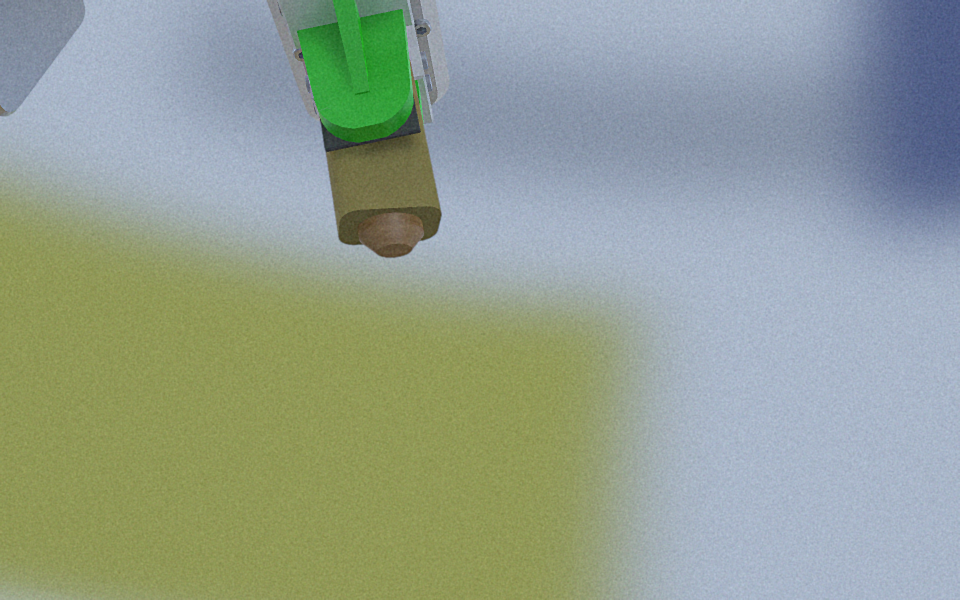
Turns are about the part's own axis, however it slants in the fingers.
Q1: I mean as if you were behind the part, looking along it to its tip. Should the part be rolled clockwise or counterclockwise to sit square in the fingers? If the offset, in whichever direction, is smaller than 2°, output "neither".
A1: Clockwise
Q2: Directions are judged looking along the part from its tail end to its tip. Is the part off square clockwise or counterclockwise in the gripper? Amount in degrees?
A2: Counterclockwise, 15°
